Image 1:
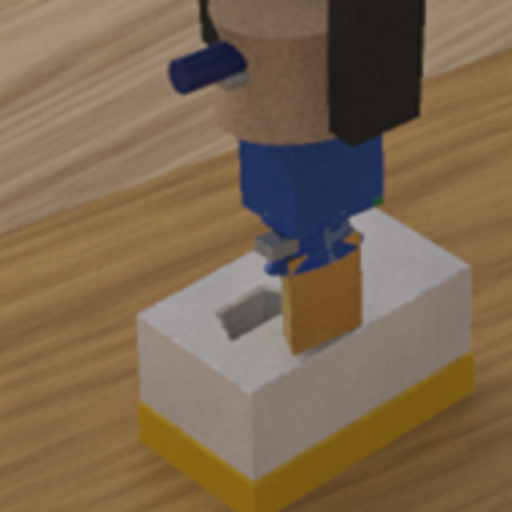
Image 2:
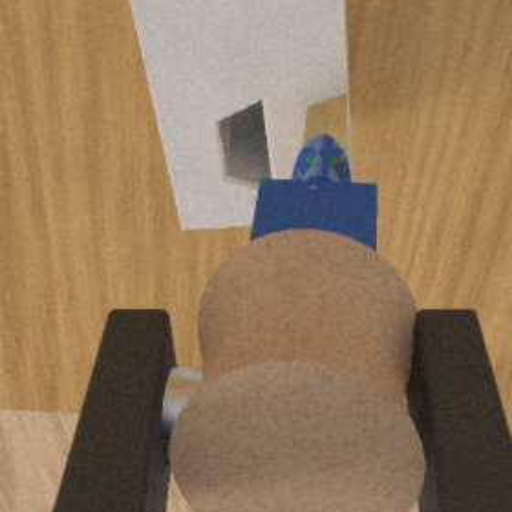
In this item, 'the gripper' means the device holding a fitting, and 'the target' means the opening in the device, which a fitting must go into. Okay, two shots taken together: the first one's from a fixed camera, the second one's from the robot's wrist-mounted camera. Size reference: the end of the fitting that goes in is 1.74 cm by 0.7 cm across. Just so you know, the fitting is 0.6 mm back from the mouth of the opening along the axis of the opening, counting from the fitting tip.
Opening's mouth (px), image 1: [255, 308]
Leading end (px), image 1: [316, 334]
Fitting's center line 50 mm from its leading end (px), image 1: [309, 107]
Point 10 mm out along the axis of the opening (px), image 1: [253, 267]
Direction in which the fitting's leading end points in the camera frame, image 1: [0.04, 0.91, 0.40]
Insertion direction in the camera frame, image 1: [0.04, 0.87, 0.48]
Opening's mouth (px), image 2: [245, 150]
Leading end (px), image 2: [326, 134]
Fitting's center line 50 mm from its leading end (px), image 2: [308, 332]
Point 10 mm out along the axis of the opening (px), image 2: [243, 184]
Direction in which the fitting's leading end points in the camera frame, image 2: [0.08, -0.72, 0.69]
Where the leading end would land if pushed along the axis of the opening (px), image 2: [326, 131]
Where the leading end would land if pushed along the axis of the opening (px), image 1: [316, 336]
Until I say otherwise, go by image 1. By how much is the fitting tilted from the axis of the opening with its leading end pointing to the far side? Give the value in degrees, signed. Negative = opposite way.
-5
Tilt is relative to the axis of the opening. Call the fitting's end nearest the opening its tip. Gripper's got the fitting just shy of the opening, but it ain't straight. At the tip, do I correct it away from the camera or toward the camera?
Away
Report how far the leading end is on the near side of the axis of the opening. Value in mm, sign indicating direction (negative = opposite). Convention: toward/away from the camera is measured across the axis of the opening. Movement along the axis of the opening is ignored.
9.3
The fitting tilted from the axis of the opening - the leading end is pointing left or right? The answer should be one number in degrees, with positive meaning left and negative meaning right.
-1
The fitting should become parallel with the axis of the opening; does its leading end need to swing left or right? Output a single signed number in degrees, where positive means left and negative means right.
1
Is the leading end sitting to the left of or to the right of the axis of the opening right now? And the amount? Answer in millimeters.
Right, 11.9 mm
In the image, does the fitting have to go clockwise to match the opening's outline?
No.
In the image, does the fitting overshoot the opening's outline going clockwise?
Yes.
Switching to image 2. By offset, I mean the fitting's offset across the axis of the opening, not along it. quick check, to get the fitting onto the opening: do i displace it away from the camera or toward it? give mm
away from the camera, 4.1 mm
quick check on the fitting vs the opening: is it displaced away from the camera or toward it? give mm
toward the camera, 4.1 mm
